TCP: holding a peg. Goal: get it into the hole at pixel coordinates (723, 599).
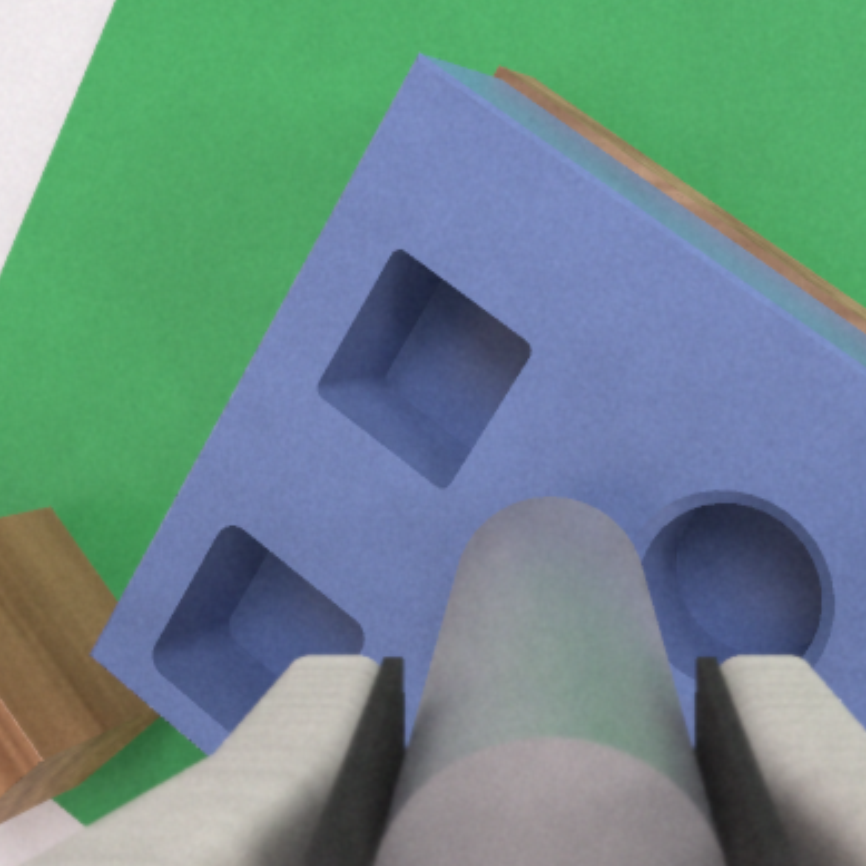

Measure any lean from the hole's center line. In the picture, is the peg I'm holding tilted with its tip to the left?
Yes
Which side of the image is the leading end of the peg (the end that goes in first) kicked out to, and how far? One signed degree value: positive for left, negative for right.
21°
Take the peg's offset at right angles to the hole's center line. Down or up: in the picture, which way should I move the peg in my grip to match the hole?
down
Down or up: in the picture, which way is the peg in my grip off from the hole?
up
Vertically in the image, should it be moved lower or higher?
Lower
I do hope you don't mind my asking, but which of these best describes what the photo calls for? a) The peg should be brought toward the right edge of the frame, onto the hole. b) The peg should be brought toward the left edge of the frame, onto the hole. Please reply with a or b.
a
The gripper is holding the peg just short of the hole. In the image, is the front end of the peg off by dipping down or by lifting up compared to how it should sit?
up
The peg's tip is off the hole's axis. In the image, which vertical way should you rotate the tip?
Down
